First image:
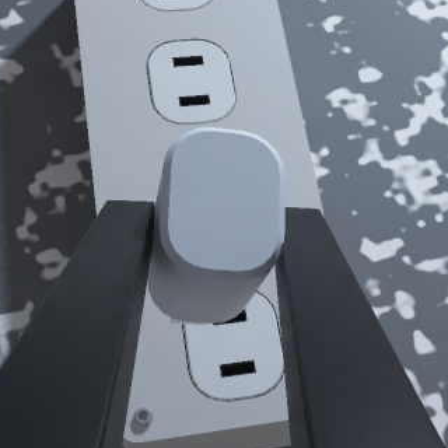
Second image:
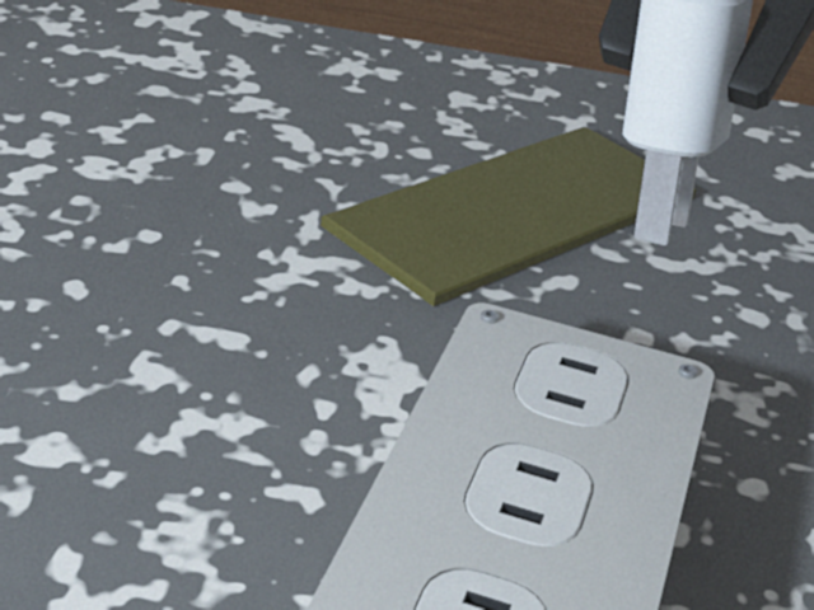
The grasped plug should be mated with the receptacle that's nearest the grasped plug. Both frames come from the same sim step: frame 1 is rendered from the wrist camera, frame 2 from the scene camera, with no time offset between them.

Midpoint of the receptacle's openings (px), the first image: (233,342)
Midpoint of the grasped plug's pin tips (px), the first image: (189,287)
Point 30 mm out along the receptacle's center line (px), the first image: (238,288)
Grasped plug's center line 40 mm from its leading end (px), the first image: (218,215)
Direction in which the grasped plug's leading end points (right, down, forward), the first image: [-0.25, 0.26, 0.93]
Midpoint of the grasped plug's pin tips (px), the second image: (661,232)
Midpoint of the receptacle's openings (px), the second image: (572,382)
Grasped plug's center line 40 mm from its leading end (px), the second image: (694,23)
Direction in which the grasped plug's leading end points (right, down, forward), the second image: [-0.08, 0.92, 0.39]
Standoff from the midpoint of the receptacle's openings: 37.9 mm
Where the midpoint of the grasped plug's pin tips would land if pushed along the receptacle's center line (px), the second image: (621,389)
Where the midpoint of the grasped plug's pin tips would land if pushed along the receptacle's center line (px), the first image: (191,357)

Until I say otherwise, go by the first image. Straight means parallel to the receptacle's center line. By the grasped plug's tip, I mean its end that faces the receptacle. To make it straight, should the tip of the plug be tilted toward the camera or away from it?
The tip should be tilted 9° toward the camera.

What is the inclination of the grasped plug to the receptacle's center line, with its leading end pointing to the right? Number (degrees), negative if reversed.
-7

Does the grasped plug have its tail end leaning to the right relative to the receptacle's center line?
Yes

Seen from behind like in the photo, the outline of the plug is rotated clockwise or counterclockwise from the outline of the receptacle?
clockwise

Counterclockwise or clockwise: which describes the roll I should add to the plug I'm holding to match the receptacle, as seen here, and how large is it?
Counterclockwise, 10°.

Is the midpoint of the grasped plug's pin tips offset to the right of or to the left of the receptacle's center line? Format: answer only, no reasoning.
Left

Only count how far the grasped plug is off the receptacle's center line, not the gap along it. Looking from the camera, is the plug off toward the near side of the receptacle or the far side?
Near side
